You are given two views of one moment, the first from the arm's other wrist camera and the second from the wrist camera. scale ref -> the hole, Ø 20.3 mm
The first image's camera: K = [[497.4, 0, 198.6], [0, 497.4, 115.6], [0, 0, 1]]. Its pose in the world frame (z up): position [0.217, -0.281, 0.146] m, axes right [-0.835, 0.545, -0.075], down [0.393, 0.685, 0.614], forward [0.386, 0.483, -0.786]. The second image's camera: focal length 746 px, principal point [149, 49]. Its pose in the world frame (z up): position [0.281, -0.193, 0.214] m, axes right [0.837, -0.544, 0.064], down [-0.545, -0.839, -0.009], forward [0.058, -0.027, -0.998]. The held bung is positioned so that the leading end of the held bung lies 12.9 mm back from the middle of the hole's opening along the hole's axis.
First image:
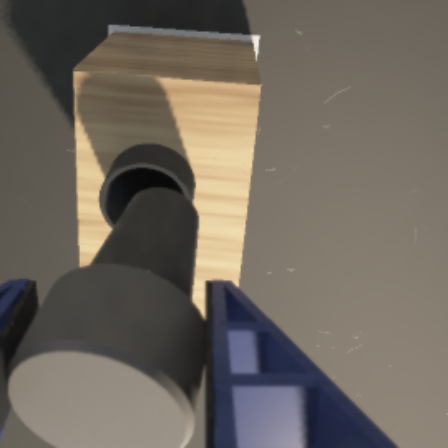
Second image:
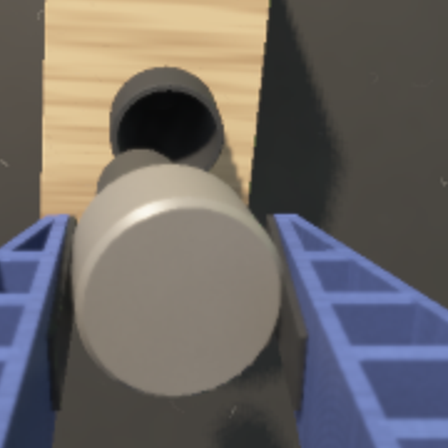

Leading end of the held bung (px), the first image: [163, 217]
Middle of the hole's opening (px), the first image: [145, 204]
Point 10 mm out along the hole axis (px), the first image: [138, 227]
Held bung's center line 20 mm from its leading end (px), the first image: [138, 288]
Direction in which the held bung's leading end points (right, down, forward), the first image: [0.16, -0.47, 0.87]
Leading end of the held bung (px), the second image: [138, 190]
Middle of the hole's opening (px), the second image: [167, 137]
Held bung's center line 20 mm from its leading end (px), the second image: [155, 232]
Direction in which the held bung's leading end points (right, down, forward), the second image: [-0.15, -0.16, 0.98]
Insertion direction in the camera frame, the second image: [-0.05, -0.28, 0.96]
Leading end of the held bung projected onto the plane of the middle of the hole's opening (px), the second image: [136, 160]
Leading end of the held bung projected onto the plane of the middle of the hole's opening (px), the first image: [170, 187]
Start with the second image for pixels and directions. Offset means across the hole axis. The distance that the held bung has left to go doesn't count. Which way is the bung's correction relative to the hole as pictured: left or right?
Right
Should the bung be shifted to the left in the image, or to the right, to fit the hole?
It should be shifted to the right.
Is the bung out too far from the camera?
Yes
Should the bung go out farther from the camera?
No
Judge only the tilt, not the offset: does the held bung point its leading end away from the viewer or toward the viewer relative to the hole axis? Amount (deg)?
Away, 6.4 degrees
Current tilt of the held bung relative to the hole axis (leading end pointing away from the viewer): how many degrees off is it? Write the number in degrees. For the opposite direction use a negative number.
+6.4
